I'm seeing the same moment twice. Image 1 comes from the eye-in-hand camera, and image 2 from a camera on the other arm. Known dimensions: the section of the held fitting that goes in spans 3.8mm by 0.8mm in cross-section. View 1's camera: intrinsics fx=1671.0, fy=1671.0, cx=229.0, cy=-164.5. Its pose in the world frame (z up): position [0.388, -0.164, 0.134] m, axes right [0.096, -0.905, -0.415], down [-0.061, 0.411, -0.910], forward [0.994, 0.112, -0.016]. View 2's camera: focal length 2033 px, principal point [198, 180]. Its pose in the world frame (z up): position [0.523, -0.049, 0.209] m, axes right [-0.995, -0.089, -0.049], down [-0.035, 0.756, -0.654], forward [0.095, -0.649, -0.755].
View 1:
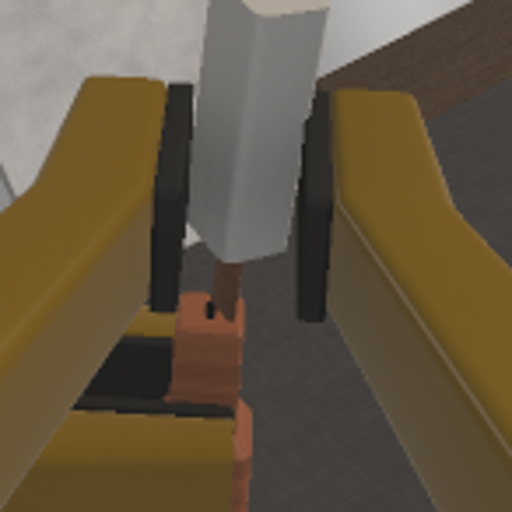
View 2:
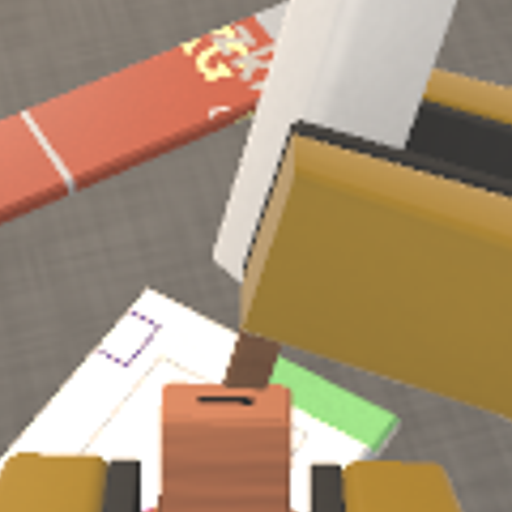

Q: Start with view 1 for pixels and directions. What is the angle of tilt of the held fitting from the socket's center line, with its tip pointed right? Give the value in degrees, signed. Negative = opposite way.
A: -4
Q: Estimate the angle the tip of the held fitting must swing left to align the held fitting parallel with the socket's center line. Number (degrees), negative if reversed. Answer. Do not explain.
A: -4
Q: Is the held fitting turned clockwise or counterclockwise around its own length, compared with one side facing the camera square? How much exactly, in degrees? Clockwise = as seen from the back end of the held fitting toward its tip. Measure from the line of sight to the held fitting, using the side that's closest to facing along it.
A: Can't tell exactly from this view: somewhere between 6 degrees counterclockwise and 45 degrees counterclockwise. A closer look or another angle would help.
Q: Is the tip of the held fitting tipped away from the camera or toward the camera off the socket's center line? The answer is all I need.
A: Away
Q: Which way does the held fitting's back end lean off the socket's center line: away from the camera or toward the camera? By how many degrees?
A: Toward, 16 degrees
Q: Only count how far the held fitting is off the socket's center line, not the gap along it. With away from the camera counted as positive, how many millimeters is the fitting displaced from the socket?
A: -1.2 mm
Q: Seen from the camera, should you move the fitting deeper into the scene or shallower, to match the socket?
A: Deeper
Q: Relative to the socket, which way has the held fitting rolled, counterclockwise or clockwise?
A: Counterclockwise
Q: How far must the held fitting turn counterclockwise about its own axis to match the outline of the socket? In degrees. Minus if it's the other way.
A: -32
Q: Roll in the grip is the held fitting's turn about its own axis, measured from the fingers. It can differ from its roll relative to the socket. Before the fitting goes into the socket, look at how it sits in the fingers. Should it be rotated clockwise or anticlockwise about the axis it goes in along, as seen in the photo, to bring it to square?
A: It should be rotated clockwise.
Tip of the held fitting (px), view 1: [222, 309]
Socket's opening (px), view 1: [210, 310]
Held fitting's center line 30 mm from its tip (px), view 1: [267, 8]
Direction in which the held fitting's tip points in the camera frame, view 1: [-0.12, 0.93, 0.35]
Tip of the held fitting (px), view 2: [244, 386]
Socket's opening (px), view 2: [226, 400]
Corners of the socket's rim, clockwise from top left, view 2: [197, 396], [255, 397], [255, 404], [197, 403]
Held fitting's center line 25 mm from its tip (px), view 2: [357, 48]
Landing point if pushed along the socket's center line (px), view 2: [244, 394]
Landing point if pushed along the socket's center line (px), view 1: [222, 316]
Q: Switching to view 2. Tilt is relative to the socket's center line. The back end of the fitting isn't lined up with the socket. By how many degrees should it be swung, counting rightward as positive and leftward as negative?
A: -16°
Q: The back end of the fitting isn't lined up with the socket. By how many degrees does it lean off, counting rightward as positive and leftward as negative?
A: +16°
